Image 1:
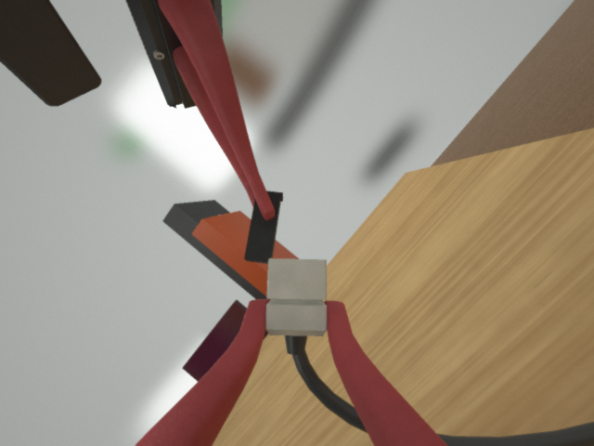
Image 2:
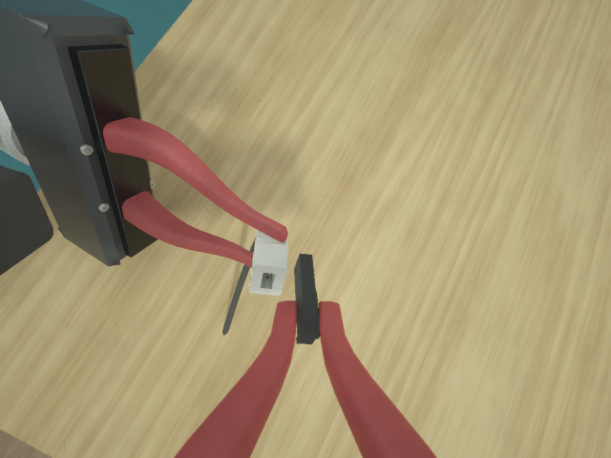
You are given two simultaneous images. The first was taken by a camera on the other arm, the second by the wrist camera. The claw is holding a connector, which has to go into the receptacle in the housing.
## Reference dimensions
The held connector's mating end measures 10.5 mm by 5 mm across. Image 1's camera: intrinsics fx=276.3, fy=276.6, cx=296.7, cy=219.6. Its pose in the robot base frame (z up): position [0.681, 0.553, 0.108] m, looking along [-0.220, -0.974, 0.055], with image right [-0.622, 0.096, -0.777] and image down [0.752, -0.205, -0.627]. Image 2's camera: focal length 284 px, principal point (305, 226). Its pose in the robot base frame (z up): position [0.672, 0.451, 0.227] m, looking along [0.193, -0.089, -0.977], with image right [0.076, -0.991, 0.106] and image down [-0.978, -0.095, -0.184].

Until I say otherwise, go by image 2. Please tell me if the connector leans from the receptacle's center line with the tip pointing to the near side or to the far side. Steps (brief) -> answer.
If it were straight, the connector would be seen about 49° from end-on
It's seen about 56° from end-on
Its rear end leans 56 - 49 = 7° to the far side, so its tip points to the near side
Answer: near side
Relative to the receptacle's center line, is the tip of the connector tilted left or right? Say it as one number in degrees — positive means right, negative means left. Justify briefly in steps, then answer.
Tip at (302, 261)
20 mm back along its center line: (306, 309)
If it were straight, that would be at (305, 306)
The difference has a component of 1.3 px right
At about 2.91 px/mm, that's 1.3 / 2.91 = 0.4 mm
Its rear end leans asin(0.4 / 20) = 1° that way, so its tip points left
Answer: -1
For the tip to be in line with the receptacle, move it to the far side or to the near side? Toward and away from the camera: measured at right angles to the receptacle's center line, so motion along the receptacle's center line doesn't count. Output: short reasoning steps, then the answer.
Image 2: tip at (302, 261), receptacle at (267, 281)
Image 1: tip at (258, 262), receptacle at (297, 261)
Let g be the gap along the axis, d the offset away from image 2's camera, and s the offset to the right in image 2
s ≈ 14.2 mm
In image 2 it looks -8.1 mm out along the axis: 0.8 g + 0.6 d - 0.04 s = -8.1
In image 1 it looks -15.7 mm across the axis (right is positive): 0.98 d - 0.17 s = -15.7
Solving: g = 0.8 mm, d = -13.6 mm
Answer: far side
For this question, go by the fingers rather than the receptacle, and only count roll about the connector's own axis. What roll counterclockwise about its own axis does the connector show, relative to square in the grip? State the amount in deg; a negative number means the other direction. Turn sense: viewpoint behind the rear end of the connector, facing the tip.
-13
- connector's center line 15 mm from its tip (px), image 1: (263, 226)
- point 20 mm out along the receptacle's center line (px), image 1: (298, 207)
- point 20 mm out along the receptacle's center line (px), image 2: (265, 325)
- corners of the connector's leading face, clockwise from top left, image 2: (299, 252), (312, 253), (306, 269), (294, 268)
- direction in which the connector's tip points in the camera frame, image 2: [-0.07, -0.75, 0.66]
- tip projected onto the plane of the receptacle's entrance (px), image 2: (302, 259)
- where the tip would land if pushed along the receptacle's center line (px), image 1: (257, 263)
